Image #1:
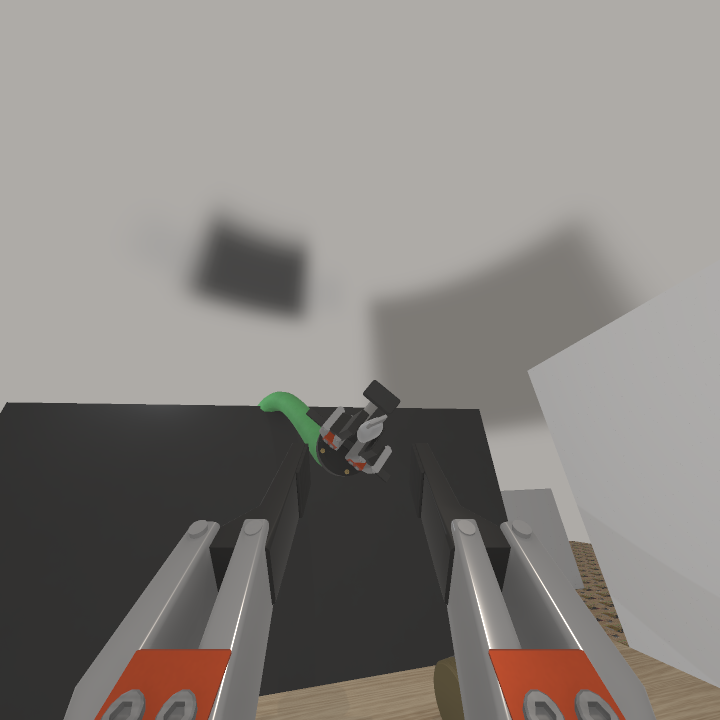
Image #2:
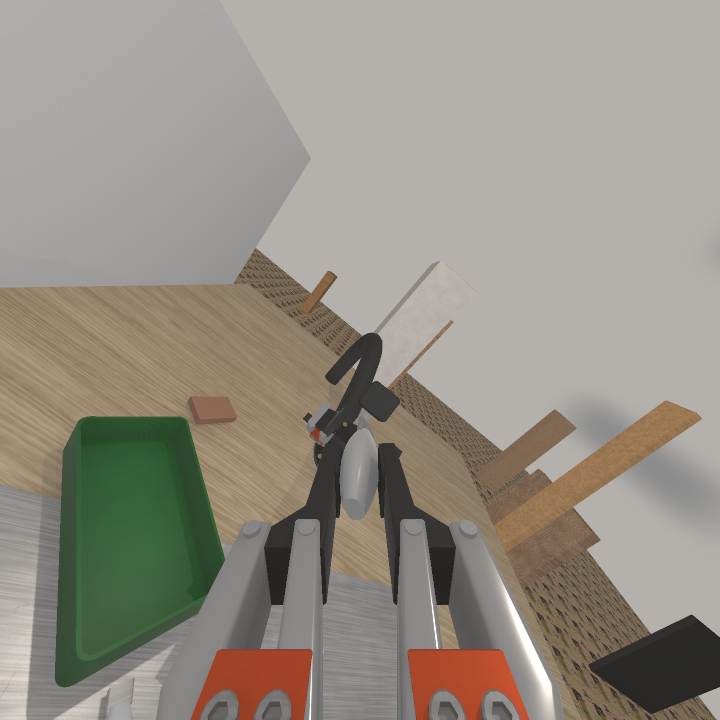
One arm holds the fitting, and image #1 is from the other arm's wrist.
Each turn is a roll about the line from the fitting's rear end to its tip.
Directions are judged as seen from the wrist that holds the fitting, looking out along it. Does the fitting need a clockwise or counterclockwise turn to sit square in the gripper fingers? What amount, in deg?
clockwise, 28 degrees
